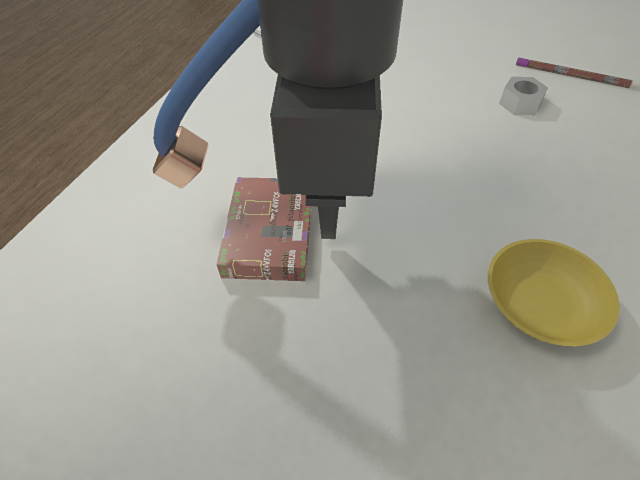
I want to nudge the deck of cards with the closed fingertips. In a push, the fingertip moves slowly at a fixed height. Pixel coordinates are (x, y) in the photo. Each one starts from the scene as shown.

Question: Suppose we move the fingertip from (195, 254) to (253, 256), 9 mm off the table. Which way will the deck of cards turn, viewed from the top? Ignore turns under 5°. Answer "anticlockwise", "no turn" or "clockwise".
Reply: anticlockwise

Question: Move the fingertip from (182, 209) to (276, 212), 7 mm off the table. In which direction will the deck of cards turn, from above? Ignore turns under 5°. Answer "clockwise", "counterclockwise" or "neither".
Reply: clockwise

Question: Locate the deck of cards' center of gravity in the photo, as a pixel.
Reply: (268, 226)

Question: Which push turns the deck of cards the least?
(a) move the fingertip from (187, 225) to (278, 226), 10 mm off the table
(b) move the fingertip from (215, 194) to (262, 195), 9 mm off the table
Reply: (a)

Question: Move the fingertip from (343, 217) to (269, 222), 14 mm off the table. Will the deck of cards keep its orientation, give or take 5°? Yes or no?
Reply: Yes

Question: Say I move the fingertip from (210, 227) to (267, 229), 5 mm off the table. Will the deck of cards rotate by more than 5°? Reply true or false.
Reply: false

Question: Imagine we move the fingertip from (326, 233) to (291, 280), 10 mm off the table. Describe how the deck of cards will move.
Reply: It slides, and turns clockwise by about 15° (seen from above).

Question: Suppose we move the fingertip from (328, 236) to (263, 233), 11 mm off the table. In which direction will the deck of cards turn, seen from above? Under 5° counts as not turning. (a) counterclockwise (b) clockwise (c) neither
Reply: b

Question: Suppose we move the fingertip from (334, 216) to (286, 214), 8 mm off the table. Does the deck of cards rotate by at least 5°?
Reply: Yes

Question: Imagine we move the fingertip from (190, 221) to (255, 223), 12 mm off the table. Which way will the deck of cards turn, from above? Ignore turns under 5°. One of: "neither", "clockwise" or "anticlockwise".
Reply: neither
